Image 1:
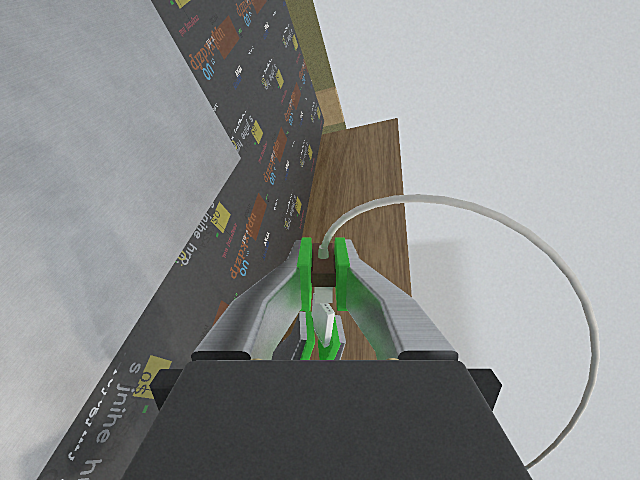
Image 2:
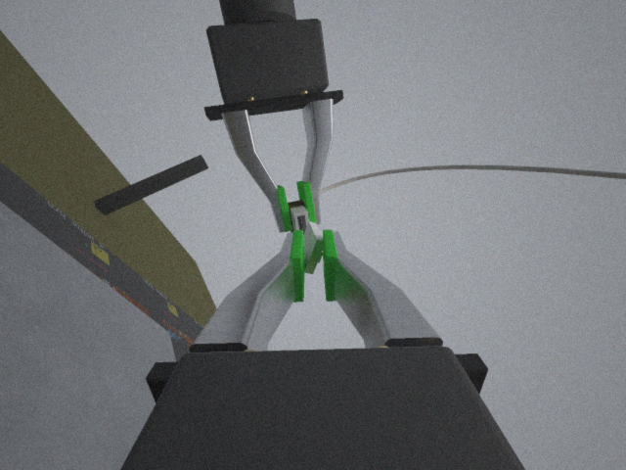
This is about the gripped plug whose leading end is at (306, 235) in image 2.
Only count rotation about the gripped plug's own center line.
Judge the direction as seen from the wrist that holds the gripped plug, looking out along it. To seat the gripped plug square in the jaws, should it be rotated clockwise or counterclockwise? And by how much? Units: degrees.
Counterclockwise, 21 degrees
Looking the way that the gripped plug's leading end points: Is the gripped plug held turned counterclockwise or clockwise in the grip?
Clockwise
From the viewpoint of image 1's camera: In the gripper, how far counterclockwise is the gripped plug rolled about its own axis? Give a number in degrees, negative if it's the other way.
21
